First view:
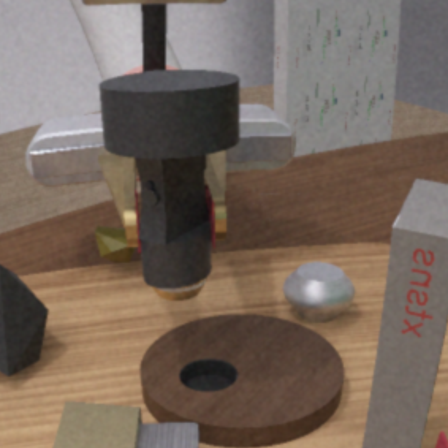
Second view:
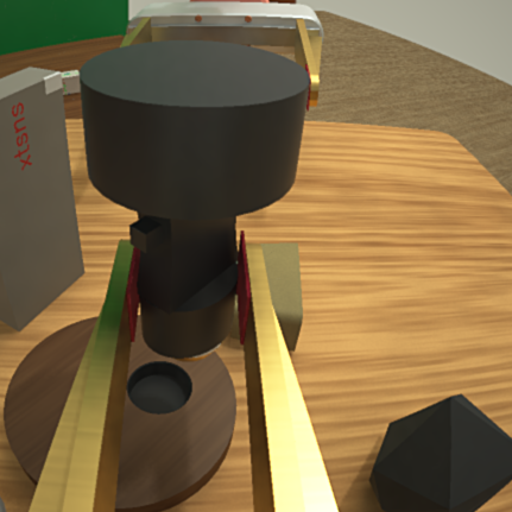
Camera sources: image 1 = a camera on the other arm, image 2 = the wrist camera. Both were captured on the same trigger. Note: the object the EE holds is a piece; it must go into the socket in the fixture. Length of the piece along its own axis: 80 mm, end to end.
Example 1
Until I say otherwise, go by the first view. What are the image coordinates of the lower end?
(178, 290)
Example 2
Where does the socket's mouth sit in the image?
(208, 374)
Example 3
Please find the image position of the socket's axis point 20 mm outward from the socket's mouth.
(207, 331)
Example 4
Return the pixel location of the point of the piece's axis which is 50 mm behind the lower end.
(172, 163)
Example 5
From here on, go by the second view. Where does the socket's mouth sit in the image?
(159, 386)
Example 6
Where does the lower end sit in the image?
(187, 340)
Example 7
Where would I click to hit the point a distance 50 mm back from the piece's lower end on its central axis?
(191, 193)
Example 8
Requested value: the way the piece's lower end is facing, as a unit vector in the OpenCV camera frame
[-0.04, 0.78, 0.62]
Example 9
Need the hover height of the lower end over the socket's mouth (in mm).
34.5 mm
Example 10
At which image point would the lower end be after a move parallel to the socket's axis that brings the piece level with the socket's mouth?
(186, 404)
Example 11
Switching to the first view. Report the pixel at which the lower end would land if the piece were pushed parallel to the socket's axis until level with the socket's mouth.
(182, 366)
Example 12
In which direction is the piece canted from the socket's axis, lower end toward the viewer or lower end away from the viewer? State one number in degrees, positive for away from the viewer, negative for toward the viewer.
0
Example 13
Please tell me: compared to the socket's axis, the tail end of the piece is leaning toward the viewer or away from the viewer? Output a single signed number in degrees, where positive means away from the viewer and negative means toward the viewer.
0
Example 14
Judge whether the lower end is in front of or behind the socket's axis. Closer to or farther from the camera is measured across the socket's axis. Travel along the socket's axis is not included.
Behind
